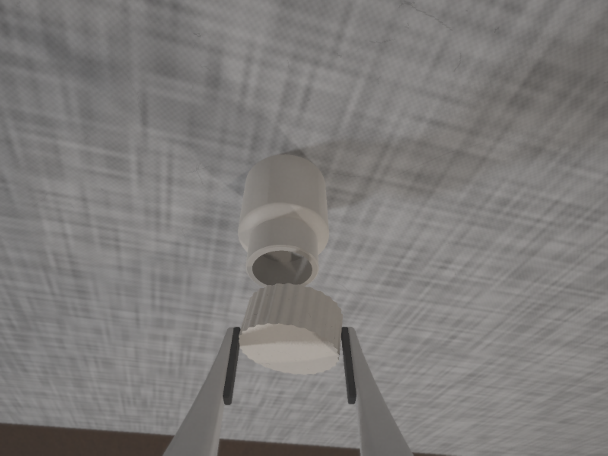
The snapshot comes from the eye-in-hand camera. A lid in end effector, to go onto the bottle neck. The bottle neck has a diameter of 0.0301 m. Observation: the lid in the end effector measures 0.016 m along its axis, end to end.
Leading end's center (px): [295, 312]
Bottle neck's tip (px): [282, 270]
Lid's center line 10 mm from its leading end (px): [290, 335]
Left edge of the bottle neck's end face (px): [247, 269]
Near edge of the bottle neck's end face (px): [282, 246]
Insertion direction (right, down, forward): [-0.01, -0.71, 0.70]
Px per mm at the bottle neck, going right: 2.4
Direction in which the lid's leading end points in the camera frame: [0.15, -0.70, 0.70]
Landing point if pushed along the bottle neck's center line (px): [295, 277]
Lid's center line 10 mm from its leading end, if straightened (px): [295, 335]
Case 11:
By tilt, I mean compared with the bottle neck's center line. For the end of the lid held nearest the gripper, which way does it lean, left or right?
left
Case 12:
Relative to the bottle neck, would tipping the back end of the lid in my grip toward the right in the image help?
Yes
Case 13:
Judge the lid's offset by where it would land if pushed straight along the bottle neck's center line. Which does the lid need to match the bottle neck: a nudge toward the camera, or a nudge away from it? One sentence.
It needs a nudge toward the camera.
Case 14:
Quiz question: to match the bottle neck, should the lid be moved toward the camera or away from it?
Toward it
